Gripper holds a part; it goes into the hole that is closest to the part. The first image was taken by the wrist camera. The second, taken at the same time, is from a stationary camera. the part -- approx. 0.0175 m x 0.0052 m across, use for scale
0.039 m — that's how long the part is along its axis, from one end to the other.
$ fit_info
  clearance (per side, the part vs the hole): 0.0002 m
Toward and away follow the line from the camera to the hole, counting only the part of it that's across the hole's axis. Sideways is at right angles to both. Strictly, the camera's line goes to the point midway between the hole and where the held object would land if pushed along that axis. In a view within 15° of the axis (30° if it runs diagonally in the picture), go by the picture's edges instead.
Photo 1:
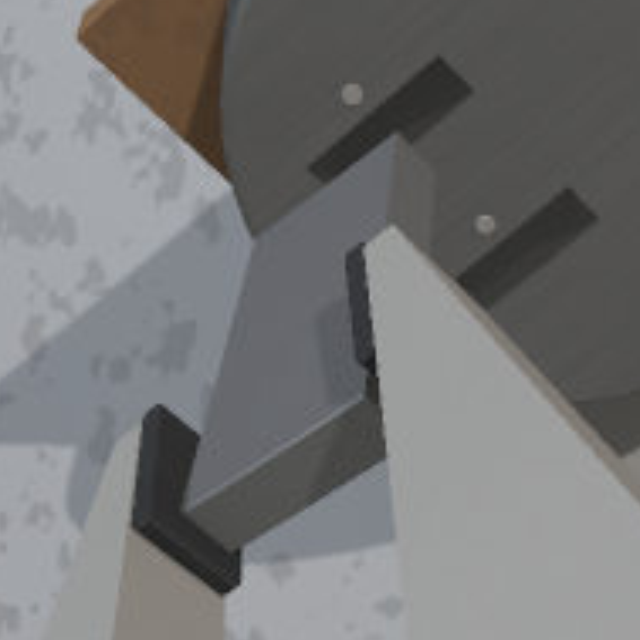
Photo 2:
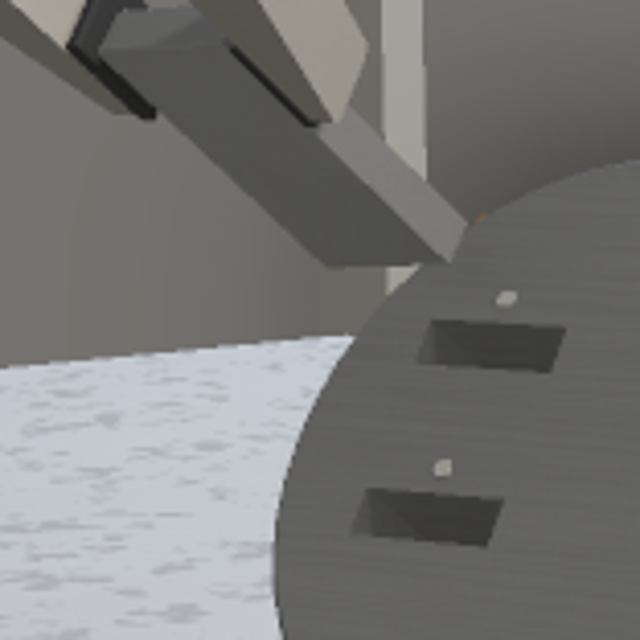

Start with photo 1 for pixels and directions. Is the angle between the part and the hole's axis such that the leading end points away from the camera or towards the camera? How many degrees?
Towards, 1°
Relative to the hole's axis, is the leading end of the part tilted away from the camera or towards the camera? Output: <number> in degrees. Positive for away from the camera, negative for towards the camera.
-1
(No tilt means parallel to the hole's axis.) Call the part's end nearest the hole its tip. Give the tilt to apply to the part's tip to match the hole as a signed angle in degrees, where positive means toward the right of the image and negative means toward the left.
-8°
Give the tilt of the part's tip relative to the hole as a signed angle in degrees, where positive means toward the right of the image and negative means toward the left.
+8°
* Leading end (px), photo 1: [343, 204]
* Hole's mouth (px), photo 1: [389, 130]
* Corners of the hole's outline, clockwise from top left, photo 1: [305, 168], [438, 54], [475, 91], [342, 203]
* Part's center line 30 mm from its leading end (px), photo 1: [308, 402]
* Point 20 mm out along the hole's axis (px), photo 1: [408, 224]
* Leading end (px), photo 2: [397, 246]
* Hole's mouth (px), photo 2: [490, 345]
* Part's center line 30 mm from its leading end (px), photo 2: [224, 80]
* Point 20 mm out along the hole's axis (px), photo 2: [395, 251]
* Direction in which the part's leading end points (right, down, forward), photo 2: [0.50, 0.58, 0.65]
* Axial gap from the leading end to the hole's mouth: 15.0 mm
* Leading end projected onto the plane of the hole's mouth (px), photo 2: [467, 316]
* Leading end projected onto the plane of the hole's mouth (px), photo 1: [335, 136]
